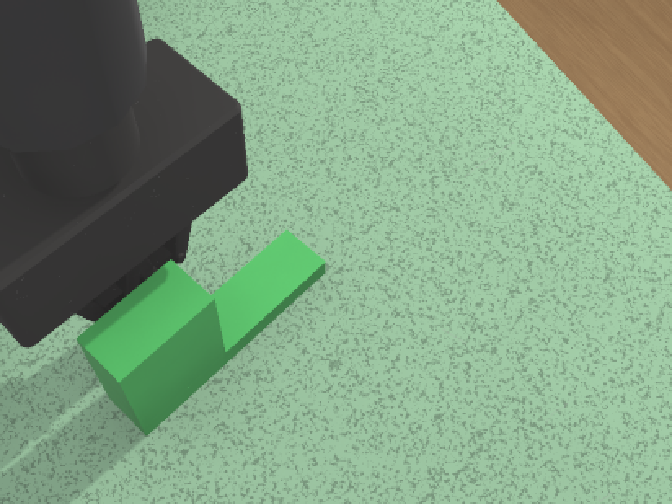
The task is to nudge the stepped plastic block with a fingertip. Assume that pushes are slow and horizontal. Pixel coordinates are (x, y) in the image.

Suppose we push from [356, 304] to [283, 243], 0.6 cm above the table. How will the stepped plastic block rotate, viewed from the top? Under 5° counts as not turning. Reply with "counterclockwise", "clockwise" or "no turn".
counterclockwise
